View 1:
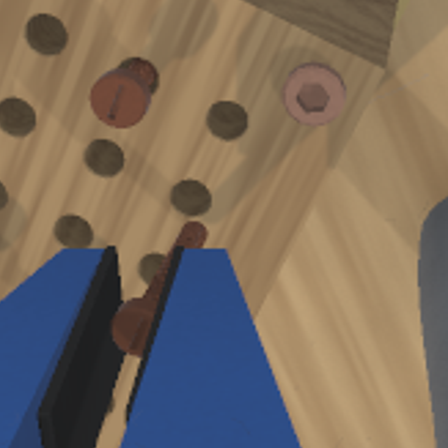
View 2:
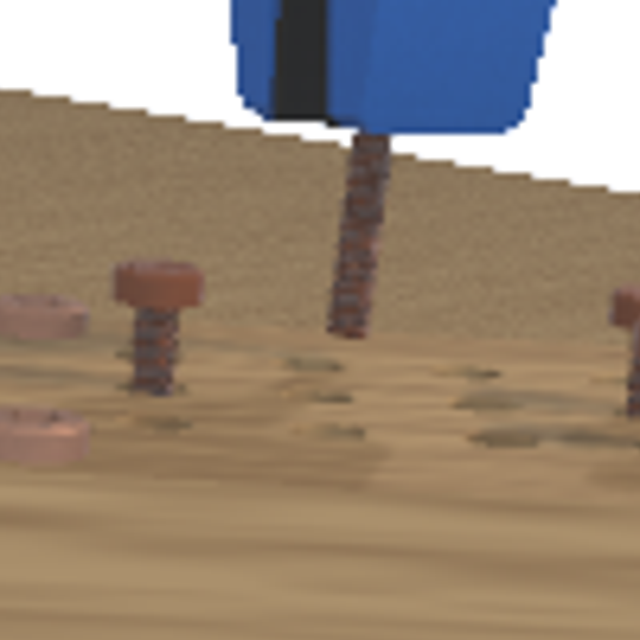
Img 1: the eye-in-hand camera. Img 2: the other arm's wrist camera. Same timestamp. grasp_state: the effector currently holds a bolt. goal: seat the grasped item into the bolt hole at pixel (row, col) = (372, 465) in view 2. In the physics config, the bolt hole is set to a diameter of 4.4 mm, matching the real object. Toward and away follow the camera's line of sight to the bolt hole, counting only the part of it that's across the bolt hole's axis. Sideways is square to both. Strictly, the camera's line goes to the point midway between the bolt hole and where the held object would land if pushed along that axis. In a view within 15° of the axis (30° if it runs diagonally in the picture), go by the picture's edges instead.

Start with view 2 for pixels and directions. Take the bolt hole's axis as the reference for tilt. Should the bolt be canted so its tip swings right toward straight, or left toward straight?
Right
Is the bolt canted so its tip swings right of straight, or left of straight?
Left
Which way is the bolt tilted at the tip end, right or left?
Left
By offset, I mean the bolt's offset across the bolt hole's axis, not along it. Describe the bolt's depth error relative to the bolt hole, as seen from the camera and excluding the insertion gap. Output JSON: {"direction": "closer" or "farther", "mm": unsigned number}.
{"direction": "farther", "mm": 1}
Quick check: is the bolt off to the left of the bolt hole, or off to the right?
It's off to the left.
